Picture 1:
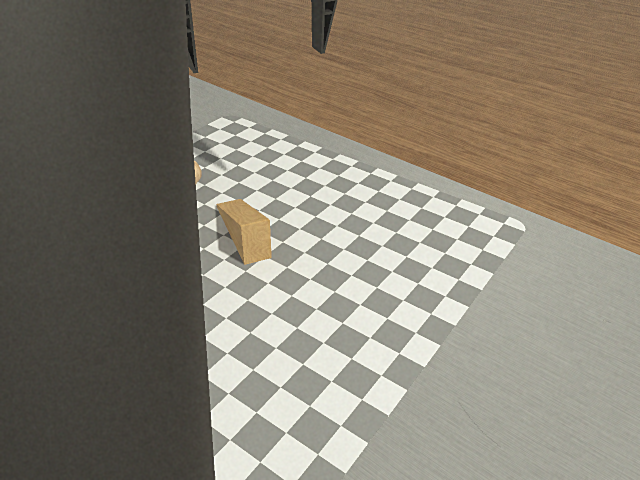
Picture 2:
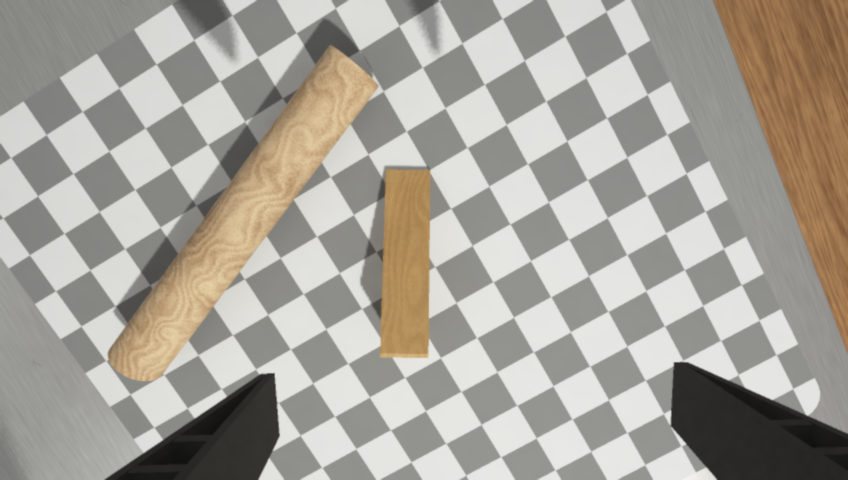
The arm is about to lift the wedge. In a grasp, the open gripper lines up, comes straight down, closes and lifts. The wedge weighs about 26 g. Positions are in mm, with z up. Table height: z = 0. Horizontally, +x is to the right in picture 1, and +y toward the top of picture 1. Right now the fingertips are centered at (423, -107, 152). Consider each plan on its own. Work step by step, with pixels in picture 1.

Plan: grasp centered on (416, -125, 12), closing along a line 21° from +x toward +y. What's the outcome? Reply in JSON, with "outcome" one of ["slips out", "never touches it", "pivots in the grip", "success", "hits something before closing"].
Open fingertips: (202, 243) and (307, 220)
Their height above the table: 12 mm
Way in: clear.
The fingers overlap it by 21 mm from their tips.
Width at the pads: 23 mm
Once gripped, the pads press on it head-on.
Weight: about 26 g
Center of mass: (245, 226), 9 mm horizontally from the middle of where it's gripped
The pads can hold that.
Answer: {"outcome": "success"}

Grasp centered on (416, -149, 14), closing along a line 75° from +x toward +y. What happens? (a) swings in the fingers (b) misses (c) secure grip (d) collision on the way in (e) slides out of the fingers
Open fingertips: (232, 285) and (271, 216)
Their height above the table: 14 mm
Way in: clear.
The fingers overlap it by 24 mm from their tips.
They meet a corner or a slope.
That's too steep for friction to hold.
Answer: e

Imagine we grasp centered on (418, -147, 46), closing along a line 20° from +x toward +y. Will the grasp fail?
Open fingertips: (195, 225) and (310, 202)
Their height above the table: 46 mm
Way in: clear.
Between the pads: nothing. They close 8 mm short of it.
Answer: Yes.

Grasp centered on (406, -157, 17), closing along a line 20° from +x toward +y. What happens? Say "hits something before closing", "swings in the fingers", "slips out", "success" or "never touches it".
Open fingertips: (182, 263) and (295, 239)
Their height above the table: 17 mm
Way in: clear.
The fingers overlap it by 21 mm from their tips.
Width at the pads: 23 mm
Once gripped, the pads press on it head-on.
Weight: about 26 g
Center of mass: (245, 226), 31 mm horizontally from the middle of where it's gripped
The pads can hold that.
Answer: success

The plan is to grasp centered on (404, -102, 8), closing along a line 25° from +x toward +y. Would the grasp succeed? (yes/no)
Open fingertips: (194, 231) and (293, 206)
Their height above the table: 8 mm
Way in: clear.
The fingers overlap it by 14 mm from their tips.
Width at the pads: 24 mm
Once gripped, the pads press on it about 5° from head-on.
Weight: about 26 g
Center of mass: (245, 226), 17 mm horizontally from the middle of where it's gripped
The pads can hold that.
Answer: yes

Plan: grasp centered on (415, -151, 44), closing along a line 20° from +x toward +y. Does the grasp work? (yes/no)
Open fingertips: (191, 231) and (306, 208)
Their height above the table: 44 mm
Way in: clear.
Between the pads: nothing. They close 5 mm short of it.
Answer: no
